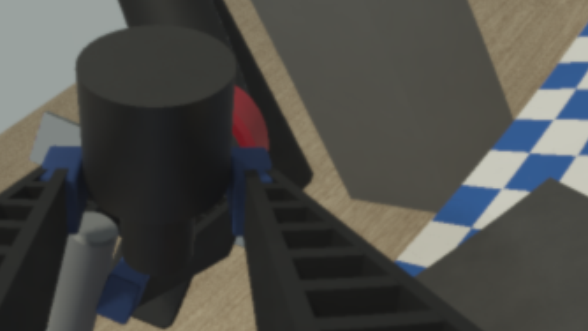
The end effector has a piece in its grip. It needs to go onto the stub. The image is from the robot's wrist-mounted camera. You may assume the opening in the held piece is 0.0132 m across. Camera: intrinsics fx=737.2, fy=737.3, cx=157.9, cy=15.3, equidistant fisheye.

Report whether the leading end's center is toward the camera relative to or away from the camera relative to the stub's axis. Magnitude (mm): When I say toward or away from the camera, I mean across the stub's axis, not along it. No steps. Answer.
toward, 5.4 mm
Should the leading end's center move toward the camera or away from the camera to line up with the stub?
away
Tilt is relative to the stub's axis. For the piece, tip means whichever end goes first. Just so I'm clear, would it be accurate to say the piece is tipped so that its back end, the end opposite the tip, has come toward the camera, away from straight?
Yes
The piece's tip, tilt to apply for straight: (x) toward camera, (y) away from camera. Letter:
x
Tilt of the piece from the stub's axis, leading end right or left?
right
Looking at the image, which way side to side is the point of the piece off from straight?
Right
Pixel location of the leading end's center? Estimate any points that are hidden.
(157, 251)
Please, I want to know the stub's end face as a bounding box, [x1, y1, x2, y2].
[72, 212, 115, 242]
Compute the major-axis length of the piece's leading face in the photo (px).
72 px
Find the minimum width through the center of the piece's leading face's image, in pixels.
50 px
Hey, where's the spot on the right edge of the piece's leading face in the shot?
(193, 254)
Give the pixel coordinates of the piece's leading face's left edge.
(122, 247)
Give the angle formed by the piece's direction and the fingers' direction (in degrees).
73 degrees
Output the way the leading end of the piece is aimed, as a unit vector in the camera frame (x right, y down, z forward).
[0.01, 0.89, 0.45]
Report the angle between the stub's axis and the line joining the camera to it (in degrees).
48 degrees
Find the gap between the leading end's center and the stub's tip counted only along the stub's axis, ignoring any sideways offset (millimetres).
2.5 mm
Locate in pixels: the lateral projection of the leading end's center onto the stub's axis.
(95, 219)
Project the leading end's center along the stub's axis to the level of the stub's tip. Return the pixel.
(155, 258)
